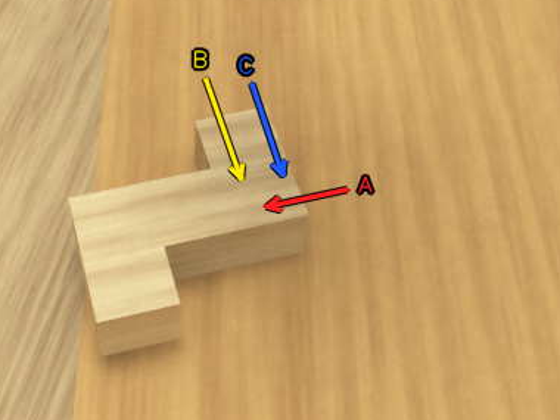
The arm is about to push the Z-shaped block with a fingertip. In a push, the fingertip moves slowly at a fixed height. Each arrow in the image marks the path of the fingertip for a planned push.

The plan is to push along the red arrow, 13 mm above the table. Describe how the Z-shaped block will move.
It slides along with almost no turn.
